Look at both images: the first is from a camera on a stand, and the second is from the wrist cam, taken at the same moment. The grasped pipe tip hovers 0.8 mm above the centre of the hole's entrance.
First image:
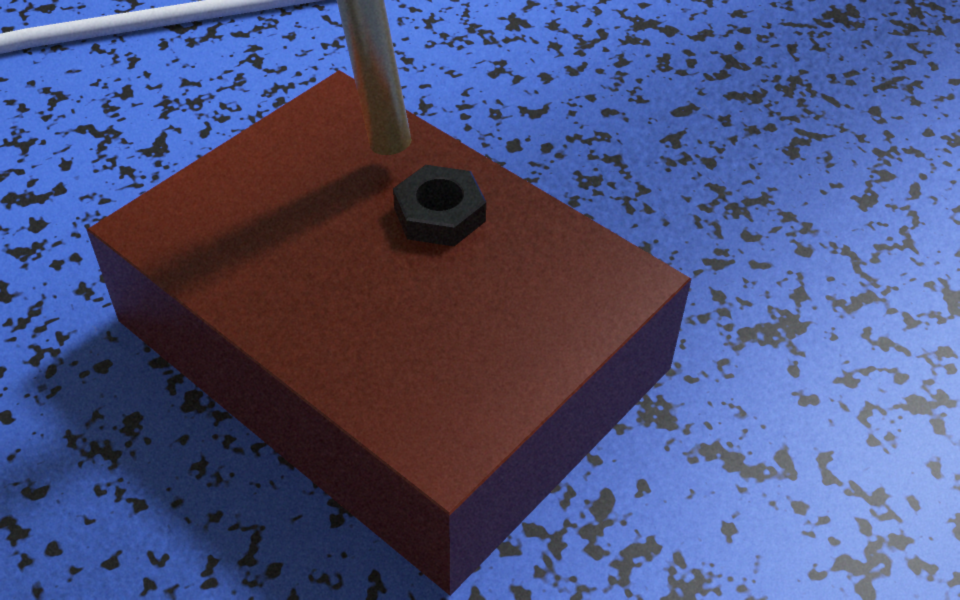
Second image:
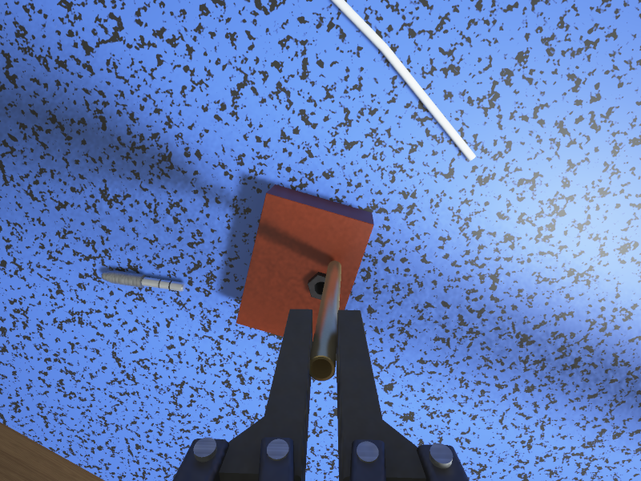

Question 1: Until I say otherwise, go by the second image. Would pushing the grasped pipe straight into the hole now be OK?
No. Swing the grasped pipe's tail end 9° further from the camera, pivoting on its leading end. Move the grasped pipe 5.9 mm to the left and 15.5 mm further from the camera. Then guide it straight in.
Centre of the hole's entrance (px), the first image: (439, 193)
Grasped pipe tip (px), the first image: (390, 142)
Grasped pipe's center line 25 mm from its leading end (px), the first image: (366, 28)
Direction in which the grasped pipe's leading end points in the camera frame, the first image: [0.12, 0.71, 0.69]
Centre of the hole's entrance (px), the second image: (321, 288)
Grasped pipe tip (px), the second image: (334, 267)
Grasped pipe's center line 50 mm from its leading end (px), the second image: (331, 294)
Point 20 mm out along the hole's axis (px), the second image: (318, 304)
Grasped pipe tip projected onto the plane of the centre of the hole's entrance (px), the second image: (334, 266)
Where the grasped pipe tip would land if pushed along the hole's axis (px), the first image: (390, 145)
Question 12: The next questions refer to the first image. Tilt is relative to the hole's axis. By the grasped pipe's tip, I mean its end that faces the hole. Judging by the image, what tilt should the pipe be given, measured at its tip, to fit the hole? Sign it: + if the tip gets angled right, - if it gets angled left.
-7°
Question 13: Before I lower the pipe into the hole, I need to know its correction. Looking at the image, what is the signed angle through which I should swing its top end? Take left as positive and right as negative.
-7°
